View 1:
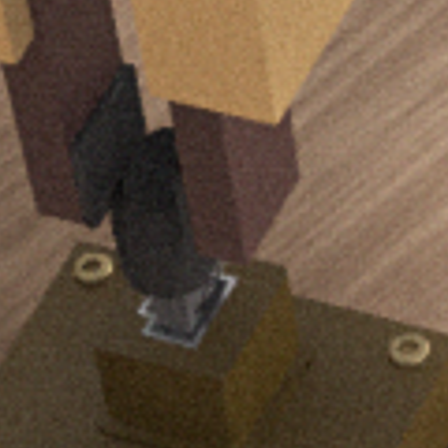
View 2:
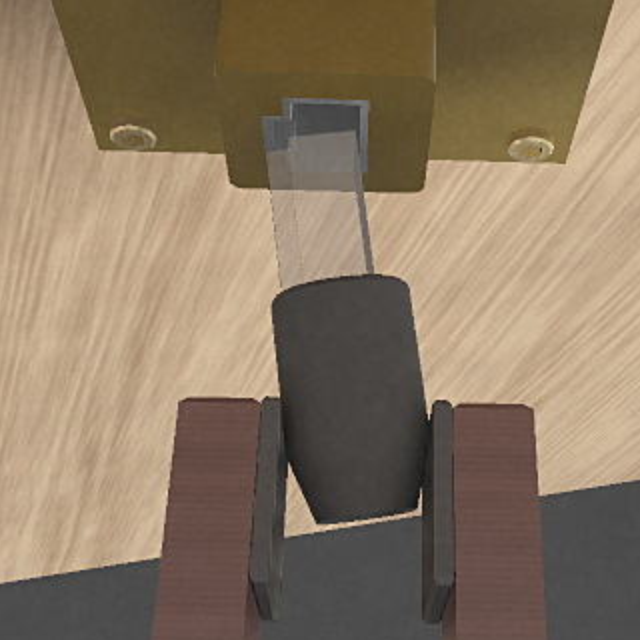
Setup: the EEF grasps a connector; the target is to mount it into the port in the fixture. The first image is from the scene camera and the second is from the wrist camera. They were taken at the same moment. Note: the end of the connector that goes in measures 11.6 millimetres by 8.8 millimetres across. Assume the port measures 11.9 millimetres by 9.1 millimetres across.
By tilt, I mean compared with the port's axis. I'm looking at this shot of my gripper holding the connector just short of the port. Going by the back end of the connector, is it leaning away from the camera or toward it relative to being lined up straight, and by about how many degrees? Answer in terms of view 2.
Away from the camera, 12°
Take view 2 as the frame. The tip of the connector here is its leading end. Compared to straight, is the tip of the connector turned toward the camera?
Yes
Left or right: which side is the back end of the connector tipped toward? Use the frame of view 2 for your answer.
Right
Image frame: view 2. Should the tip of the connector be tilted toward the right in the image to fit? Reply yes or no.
yes
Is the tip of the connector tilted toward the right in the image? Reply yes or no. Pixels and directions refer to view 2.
no
